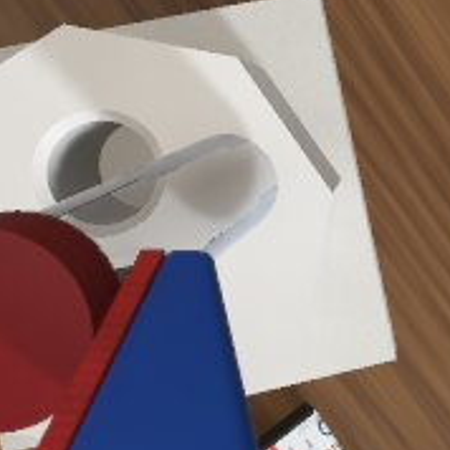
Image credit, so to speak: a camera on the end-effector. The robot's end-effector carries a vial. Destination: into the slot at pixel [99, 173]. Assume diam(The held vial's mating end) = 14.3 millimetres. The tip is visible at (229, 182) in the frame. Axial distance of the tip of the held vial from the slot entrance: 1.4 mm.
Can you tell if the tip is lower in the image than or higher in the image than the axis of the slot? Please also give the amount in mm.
lower, 1.4 mm

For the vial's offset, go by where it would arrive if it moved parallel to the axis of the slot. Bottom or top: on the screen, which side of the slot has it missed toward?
bottom

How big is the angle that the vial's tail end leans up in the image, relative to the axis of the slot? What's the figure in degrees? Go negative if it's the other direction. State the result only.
-7

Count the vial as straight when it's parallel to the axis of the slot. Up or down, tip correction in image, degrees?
Down 7°

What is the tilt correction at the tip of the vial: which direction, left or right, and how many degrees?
Left, 9°

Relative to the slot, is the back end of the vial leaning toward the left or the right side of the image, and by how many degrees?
Toward the left side, 9 degrees
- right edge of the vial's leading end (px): (274, 183)
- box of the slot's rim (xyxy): [43, 120, 154, 225]
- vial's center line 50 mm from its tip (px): (70, 280)
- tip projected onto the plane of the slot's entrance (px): (231, 181)
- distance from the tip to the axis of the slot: 18.1 mm
